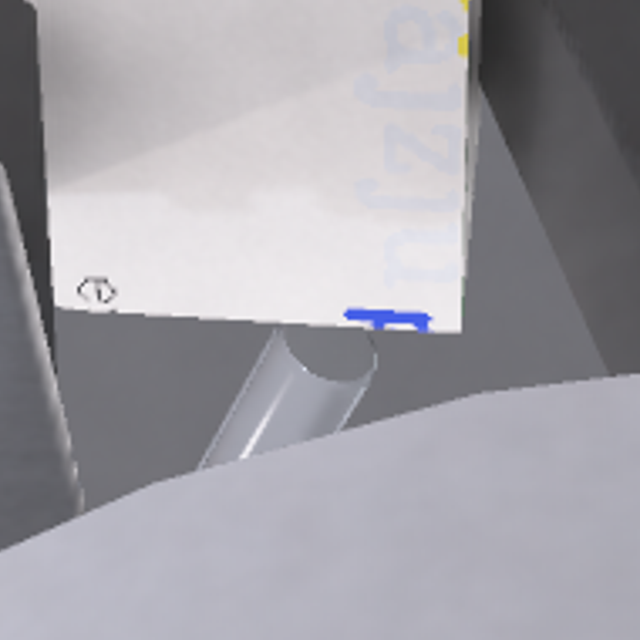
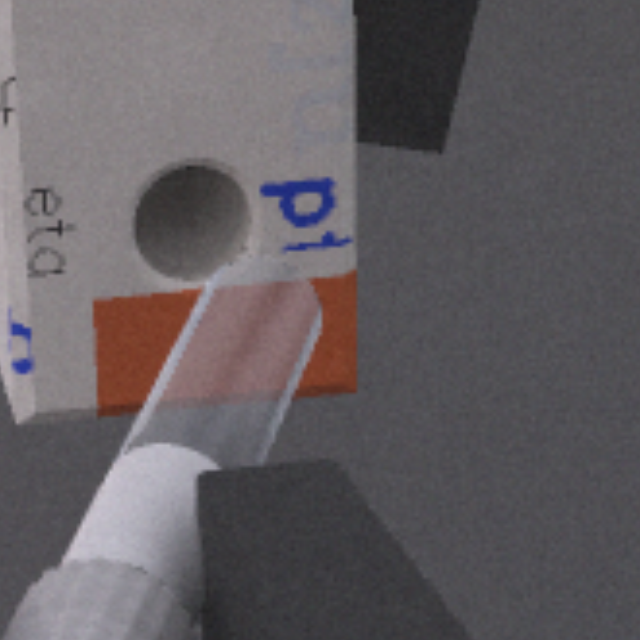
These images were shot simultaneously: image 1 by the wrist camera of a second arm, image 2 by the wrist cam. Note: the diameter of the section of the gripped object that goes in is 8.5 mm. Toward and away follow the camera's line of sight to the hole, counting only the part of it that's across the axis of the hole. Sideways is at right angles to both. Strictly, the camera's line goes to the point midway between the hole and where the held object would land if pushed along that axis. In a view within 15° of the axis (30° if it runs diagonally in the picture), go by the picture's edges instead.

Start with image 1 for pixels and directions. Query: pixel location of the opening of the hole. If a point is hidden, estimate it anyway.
(306, 124)
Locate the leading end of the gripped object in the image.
(330, 342)
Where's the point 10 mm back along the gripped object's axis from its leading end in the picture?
(287, 415)
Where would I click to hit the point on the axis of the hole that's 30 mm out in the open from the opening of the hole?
(312, 425)
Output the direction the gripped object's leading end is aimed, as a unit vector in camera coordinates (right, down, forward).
[0.26, -0.64, -0.72]
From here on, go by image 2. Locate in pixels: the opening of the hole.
(194, 226)
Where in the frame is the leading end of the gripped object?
(263, 307)
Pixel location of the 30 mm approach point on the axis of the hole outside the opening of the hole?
(265, 351)
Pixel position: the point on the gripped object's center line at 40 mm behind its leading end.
(123, 602)
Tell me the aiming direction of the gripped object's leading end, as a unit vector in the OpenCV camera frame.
[0.32, -0.54, 0.78]
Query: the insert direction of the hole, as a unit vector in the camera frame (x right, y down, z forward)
[-0.05, -0.43, 0.90]
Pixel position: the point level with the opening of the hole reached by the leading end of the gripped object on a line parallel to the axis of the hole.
(214, 223)
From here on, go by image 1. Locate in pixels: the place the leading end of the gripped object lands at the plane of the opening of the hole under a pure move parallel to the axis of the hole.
(326, 126)
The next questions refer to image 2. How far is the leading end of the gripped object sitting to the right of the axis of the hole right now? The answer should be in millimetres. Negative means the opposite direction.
+1
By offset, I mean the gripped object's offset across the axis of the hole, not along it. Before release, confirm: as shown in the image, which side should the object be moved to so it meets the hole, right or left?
Left
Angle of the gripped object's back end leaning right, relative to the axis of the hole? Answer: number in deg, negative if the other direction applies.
-22.9
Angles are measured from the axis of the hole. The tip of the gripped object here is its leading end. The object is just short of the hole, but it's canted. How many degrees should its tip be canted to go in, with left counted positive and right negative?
+22.9°
